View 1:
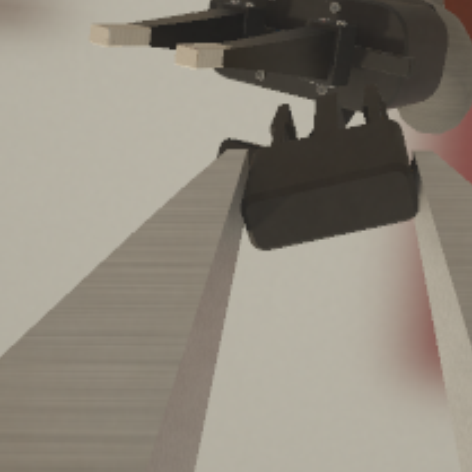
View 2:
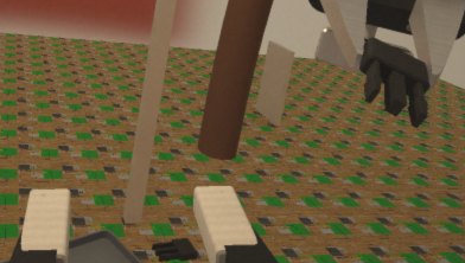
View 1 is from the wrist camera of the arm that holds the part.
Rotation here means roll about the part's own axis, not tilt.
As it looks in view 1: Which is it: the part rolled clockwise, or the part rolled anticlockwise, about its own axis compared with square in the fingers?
anticlockwise

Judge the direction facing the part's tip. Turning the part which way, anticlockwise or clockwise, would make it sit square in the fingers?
anticlockwise

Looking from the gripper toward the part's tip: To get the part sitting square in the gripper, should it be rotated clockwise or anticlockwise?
clockwise

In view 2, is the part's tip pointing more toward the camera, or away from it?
toward
